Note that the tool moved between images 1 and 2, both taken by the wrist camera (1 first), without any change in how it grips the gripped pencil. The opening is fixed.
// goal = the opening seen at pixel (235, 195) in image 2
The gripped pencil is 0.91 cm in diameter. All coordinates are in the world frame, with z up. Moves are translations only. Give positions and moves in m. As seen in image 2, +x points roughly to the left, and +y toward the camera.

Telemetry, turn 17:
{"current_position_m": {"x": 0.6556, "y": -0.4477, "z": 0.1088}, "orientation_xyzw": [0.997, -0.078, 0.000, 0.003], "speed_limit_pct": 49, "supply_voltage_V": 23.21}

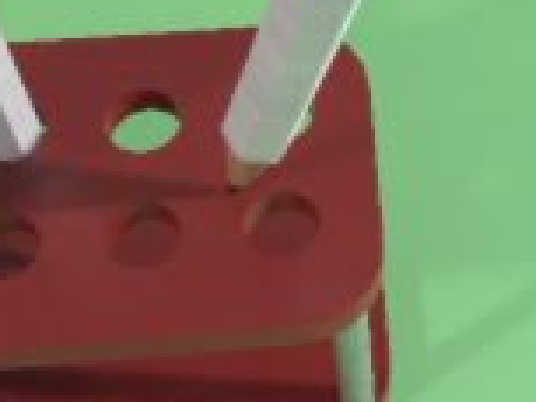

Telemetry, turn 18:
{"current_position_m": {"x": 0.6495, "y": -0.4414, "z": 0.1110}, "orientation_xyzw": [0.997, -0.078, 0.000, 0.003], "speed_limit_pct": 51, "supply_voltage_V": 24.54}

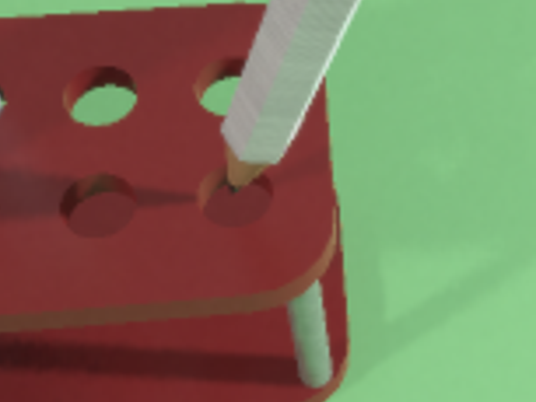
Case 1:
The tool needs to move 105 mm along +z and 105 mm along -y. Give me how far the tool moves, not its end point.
{"x": 0.0000, "y": -0.1050, "z": 0.1050}
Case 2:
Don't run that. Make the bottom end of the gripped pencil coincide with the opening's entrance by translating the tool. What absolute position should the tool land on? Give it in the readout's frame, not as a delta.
{"x": 0.6494, "y": -0.4423, "z": 0.1086}
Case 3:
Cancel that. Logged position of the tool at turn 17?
{"x": 0.6556, "y": -0.4477, "z": 0.1088}
